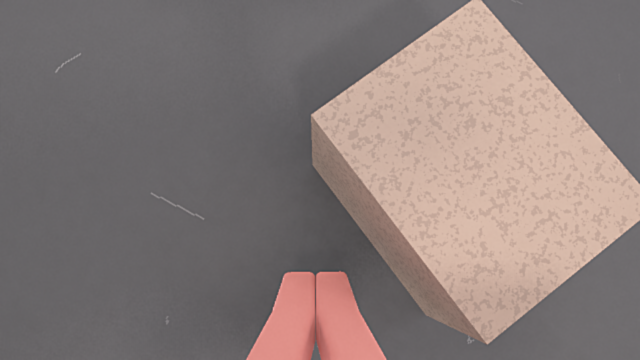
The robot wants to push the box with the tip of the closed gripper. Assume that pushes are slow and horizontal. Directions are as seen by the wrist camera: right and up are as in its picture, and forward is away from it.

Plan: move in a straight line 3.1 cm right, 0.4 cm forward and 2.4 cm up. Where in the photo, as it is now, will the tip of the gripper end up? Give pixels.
(411, 211)

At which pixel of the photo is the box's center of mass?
(447, 180)

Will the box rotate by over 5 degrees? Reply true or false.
false
